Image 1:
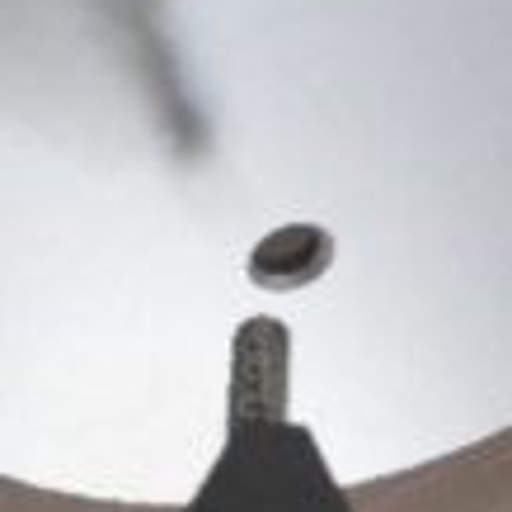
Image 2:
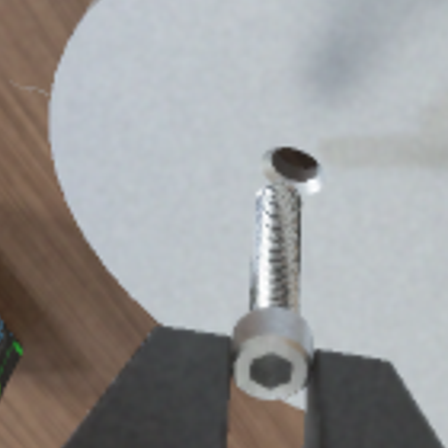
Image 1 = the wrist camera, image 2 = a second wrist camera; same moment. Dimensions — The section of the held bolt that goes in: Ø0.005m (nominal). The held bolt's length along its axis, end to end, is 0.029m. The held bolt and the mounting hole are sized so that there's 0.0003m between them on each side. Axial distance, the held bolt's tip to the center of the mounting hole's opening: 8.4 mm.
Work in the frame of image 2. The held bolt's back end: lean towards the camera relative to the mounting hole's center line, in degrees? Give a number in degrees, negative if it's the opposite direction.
20

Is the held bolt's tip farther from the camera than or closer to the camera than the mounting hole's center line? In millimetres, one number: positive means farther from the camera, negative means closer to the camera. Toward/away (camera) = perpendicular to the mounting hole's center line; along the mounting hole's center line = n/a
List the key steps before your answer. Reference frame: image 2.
Image 2: tip at [278, 199], mounting hole at [292, 170]
Image 1: tip at [262, 339], mounting hole at [291, 257]
Let g be the gap along the axis, d the offset away from image 2's camera, and s the offset to the right in image 2
s ≈ -0.3 mm
In image 2 it looks 3.4 mm out along the axis: 0.77 g + 0.64 d = 3.4
In image 1 it looks -4.4 mm across the axis (right is positive): 0.89 d + 0.45 s = -4.4
Solving: g = 8.4 mm, d = -4.8 mm
So: -4.8

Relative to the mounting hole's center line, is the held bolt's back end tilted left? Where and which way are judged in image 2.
no
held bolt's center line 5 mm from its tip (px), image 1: [260, 376]
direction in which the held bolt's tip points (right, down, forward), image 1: [0.01, -0.56, 0.83]
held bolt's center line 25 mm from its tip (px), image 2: [272, 343]
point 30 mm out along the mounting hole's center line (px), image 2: [211, 383]
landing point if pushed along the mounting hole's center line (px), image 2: [300, 144]
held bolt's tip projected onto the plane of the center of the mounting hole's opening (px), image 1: [233, 264]

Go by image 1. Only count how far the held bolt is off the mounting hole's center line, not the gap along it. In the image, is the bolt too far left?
Yes

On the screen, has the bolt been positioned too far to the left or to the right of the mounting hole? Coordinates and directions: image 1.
It has been positioned too far to the left.
